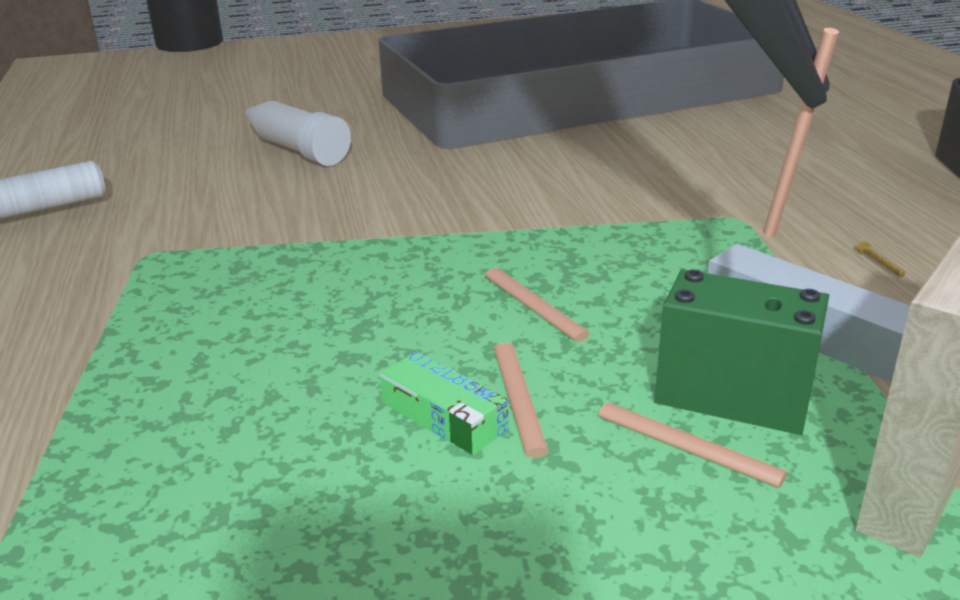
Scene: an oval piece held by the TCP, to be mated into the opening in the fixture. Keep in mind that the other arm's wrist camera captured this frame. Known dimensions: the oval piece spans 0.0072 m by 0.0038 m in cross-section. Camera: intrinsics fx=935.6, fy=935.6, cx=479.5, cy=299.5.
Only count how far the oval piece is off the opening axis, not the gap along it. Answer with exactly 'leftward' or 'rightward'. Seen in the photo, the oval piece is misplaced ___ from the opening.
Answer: leftward
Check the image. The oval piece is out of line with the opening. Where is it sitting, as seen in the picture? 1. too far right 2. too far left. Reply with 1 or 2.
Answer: 2
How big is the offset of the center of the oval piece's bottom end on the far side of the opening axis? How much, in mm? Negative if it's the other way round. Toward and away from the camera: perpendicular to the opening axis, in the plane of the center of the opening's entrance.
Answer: 0.1
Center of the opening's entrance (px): (773, 304)
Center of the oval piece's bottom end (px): (769, 232)
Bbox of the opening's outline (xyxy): [765, 297, 781, 310]
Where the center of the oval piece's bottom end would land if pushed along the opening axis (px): (759, 301)
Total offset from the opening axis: 4.1 mm
